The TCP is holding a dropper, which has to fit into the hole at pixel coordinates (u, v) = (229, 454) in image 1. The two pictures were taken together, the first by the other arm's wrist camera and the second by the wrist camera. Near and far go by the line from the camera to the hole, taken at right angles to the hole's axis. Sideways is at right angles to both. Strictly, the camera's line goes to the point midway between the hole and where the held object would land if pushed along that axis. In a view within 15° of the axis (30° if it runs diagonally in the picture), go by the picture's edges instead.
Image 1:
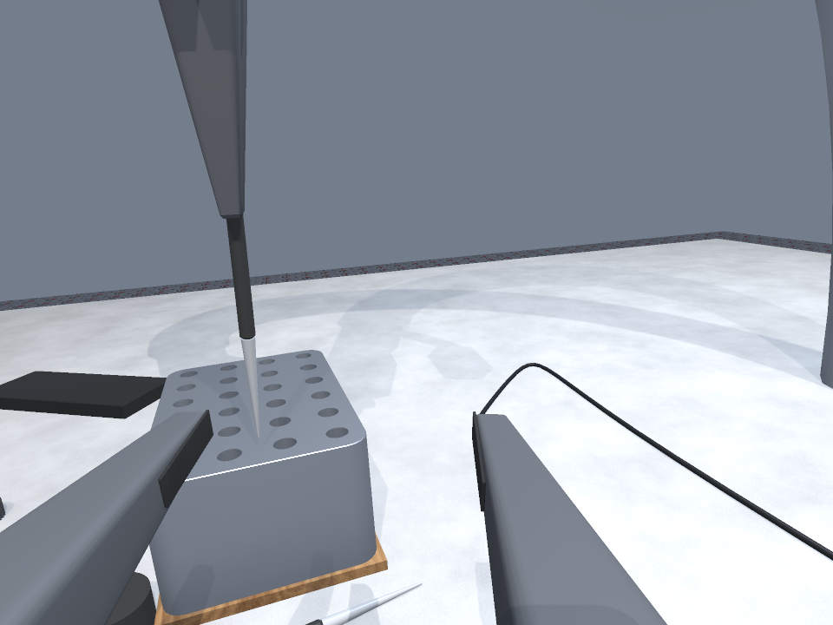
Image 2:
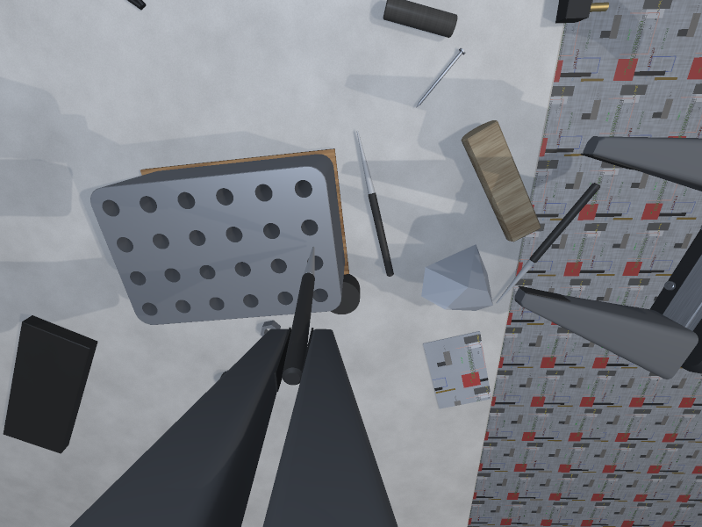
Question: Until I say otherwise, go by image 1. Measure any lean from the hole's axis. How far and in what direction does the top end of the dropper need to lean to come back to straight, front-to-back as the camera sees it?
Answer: 4° away from the camera
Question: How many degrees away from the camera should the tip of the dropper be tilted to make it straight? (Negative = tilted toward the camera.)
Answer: -4°
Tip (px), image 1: (258, 436)
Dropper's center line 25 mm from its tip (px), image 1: (253, 385)
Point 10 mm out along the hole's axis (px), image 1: (226, 434)
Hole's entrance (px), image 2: (315, 262)
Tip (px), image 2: (313, 247)
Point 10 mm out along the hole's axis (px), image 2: (313, 269)
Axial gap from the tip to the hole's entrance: 7 mm
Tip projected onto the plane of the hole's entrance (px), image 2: (314, 243)
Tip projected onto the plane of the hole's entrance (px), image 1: (260, 450)
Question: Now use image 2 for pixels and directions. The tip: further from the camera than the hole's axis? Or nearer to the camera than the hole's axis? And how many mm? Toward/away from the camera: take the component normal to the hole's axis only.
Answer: Nearer, 13 mm
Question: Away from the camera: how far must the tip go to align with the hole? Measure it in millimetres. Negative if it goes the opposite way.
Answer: 13
